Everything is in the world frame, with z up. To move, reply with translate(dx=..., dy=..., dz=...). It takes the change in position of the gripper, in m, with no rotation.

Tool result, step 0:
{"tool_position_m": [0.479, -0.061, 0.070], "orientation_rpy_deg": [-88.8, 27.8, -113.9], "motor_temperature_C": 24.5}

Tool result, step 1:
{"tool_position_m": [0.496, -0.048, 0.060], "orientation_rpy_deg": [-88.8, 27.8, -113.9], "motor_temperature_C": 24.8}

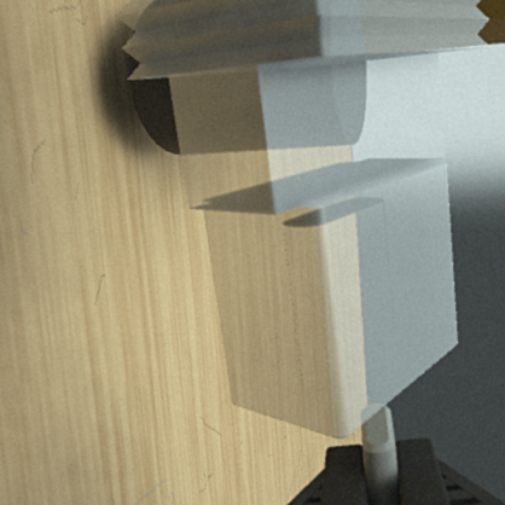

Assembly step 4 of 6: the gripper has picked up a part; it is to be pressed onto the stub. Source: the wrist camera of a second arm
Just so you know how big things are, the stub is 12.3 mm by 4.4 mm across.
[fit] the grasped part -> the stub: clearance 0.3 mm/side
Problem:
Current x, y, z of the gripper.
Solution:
[0.496, -0.048, 0.060]
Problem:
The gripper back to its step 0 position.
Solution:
translate(dx=-0.017, dy=-0.013, dz=0.010)
